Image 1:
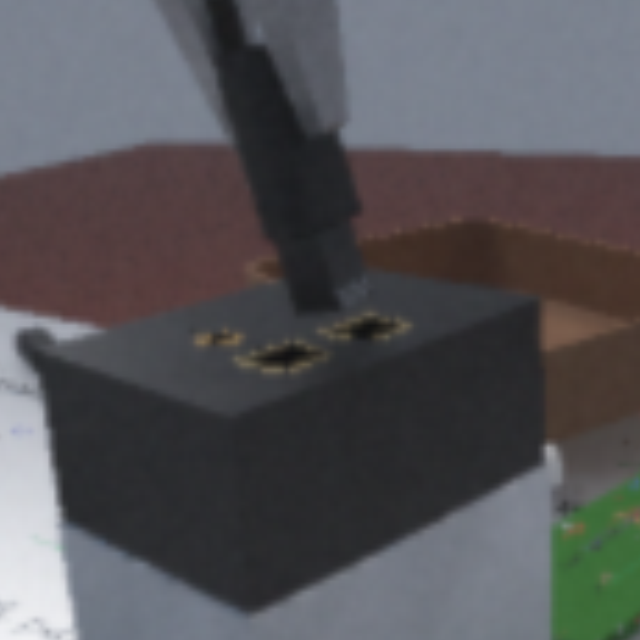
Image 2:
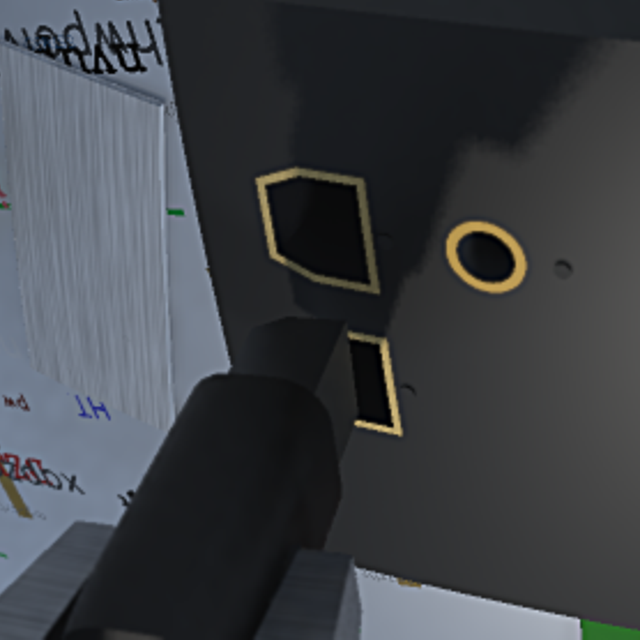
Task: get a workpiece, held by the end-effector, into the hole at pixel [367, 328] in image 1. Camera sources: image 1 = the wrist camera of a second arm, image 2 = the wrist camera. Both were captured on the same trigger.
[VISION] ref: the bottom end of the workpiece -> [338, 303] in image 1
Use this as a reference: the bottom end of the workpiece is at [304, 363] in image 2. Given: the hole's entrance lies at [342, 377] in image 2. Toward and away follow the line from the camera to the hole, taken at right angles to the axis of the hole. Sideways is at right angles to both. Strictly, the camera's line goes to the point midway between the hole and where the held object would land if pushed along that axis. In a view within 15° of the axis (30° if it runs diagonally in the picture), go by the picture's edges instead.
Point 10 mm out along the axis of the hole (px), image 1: [364, 282]
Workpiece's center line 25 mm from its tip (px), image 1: [302, 185]
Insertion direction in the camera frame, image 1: [0.08, 0.99, 0.11]
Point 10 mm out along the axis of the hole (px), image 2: [308, 428]
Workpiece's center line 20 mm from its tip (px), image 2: [257, 468]
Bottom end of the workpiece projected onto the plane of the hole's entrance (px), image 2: [331, 326]
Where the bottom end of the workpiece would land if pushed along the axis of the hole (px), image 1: [340, 338]
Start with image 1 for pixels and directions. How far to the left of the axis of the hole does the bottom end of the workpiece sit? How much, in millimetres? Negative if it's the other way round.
5.6
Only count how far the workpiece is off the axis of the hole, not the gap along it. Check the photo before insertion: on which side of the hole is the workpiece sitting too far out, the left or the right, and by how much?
The left, 5.6 mm
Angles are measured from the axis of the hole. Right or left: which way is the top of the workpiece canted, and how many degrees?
Left, 13 degrees
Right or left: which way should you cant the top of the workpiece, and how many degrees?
Right, 13 degrees
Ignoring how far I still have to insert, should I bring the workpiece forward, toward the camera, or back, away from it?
I should bring it back.
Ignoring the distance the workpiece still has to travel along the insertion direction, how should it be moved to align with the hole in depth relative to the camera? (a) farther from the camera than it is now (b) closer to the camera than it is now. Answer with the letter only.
a
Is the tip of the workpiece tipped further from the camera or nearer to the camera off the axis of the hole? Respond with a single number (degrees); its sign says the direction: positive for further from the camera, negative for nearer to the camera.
-5
